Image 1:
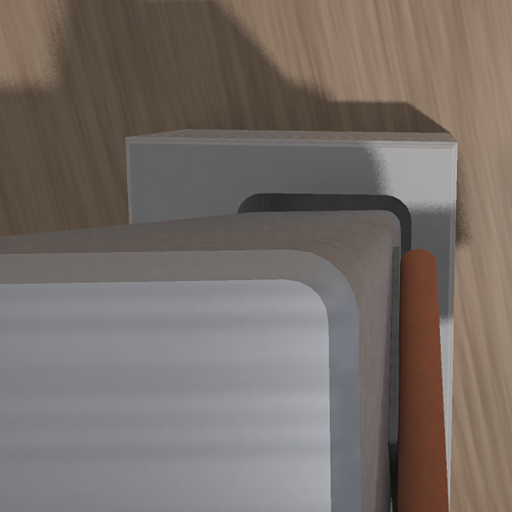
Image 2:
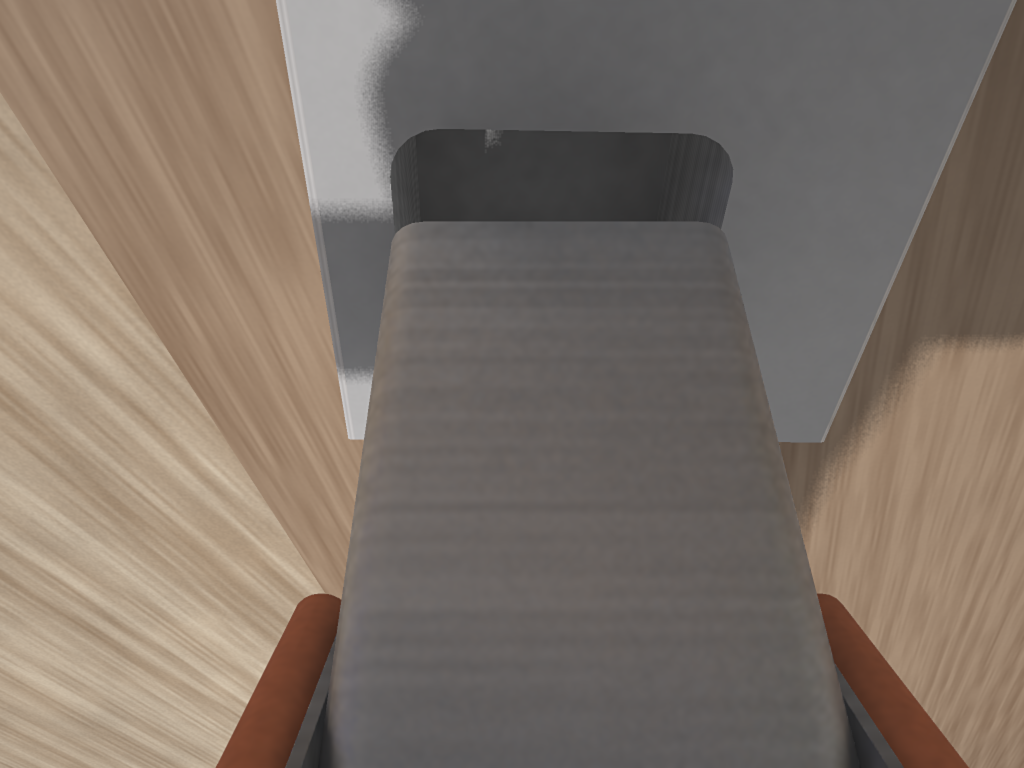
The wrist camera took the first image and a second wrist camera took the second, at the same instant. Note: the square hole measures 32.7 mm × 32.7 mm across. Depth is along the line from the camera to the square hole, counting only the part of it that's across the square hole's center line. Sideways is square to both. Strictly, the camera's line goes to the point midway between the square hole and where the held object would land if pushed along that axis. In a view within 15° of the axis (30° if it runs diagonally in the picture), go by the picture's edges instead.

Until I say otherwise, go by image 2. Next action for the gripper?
Swing the held insert's rear end 8° toward the viewer, pivoting on its tip. Then push it straight in.

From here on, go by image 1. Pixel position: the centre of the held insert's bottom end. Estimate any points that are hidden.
[320, 292]

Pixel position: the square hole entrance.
[324, 279]

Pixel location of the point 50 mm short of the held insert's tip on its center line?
[251, 362]

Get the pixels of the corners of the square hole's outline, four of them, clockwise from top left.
[235, 192], [411, 195], [409, 364], [239, 361]

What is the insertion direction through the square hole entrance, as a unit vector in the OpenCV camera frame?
[0.01, -0.13, 0.99]

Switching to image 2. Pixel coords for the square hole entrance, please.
[554, 278]

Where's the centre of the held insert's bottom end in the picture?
[553, 328]

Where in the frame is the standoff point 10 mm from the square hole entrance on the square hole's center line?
[560, 339]

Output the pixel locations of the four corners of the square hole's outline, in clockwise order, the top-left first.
[385, 127], [744, 134], [681, 391], [408, 389]

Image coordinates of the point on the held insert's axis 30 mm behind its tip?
[566, 628]

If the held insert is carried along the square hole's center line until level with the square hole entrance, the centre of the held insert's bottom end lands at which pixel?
[549, 278]

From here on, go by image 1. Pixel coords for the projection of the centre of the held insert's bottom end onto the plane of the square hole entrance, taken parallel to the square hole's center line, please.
[327, 279]
